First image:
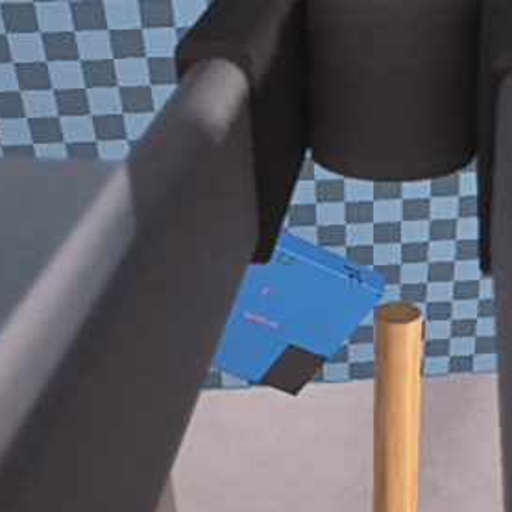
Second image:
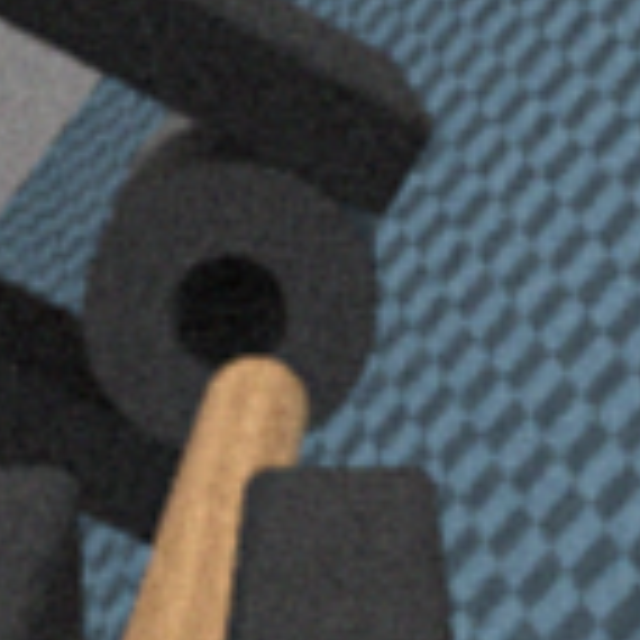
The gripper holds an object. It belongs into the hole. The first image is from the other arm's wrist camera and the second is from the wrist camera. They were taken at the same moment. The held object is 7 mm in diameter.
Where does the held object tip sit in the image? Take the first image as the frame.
(398, 312)
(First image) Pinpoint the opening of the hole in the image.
(392, 150)
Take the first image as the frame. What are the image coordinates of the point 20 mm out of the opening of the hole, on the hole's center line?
(391, 278)
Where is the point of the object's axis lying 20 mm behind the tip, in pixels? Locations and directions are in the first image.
(395, 426)
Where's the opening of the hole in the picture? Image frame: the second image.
(229, 313)
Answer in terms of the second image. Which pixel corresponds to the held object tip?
(255, 410)
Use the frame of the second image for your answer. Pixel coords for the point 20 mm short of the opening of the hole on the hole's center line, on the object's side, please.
(218, 375)
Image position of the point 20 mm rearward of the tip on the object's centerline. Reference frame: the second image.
(235, 490)
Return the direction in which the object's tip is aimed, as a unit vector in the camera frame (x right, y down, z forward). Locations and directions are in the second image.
[0.13, -0.37, 0.92]
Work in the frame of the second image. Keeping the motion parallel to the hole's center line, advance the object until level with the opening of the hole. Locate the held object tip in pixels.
(266, 320)
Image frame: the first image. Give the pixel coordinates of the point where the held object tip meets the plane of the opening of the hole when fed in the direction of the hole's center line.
(400, 143)
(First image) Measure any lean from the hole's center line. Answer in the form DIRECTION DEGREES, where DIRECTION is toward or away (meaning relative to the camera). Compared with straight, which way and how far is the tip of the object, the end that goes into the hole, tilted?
away 1.9
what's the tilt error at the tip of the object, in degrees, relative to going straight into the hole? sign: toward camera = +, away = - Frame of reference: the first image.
-1.9°
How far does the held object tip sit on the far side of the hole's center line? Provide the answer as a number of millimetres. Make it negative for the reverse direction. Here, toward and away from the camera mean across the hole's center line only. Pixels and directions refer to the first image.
2.7
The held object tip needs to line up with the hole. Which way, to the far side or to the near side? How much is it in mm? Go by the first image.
2.7 mm to the near side
